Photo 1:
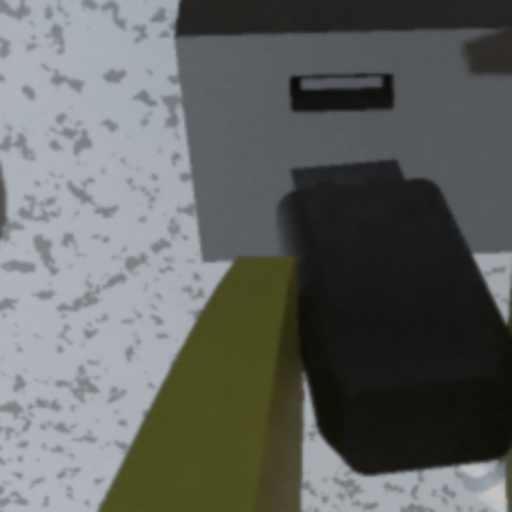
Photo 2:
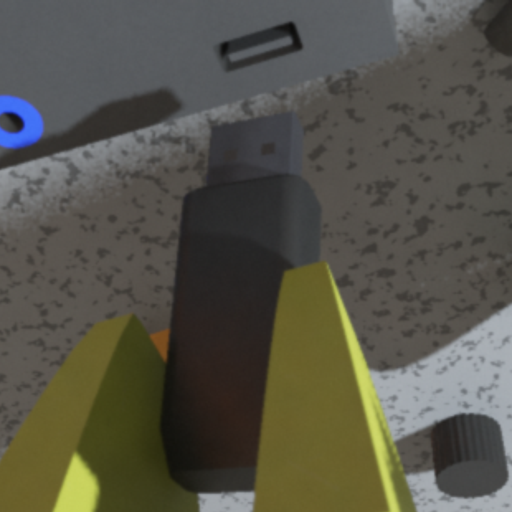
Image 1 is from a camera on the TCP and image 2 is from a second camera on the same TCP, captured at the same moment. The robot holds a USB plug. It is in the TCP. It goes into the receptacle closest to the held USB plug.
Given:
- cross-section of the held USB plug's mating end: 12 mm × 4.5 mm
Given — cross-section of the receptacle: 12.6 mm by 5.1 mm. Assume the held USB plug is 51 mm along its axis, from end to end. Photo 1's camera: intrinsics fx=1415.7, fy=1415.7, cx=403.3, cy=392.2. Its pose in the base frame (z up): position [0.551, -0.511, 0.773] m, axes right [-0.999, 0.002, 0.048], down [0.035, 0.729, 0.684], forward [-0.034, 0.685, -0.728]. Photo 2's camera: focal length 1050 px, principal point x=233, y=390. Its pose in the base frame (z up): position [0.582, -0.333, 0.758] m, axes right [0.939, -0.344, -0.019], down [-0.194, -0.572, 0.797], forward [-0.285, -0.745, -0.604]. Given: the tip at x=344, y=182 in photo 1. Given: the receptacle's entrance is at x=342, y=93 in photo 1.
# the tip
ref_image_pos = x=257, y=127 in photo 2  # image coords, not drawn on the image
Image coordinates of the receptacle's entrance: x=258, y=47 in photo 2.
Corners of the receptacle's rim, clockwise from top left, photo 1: x=288, y=75, x=394, y=72, x=394, y=109, x=290, y=112
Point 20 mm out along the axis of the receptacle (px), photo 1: x=345, y=189
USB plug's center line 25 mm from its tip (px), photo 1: x=380, y=283
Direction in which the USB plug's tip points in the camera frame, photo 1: [-0.17, -0.51, 0.84]
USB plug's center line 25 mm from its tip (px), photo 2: x=246, y=287
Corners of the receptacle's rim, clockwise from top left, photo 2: x=211, y=45, x=293, y=20, x=304, y=49, x=224, y=73
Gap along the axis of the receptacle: 18.4 mm
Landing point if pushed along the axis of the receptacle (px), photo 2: x=258, y=46
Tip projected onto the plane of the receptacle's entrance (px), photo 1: x=341, y=94
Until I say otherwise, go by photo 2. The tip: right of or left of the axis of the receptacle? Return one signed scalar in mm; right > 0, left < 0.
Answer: 0.0
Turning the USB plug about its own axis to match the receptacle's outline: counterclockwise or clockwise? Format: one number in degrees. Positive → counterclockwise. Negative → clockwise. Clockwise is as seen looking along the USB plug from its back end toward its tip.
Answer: 0
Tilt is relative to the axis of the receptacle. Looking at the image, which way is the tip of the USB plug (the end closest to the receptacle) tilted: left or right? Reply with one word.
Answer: right
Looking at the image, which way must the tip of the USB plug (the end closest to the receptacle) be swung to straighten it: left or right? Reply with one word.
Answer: left
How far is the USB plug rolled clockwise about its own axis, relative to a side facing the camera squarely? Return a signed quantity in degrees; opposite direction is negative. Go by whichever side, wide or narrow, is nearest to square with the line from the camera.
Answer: -22
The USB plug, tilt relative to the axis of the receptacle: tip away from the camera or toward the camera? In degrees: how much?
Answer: 13° toward
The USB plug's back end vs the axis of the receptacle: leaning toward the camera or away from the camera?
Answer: Away
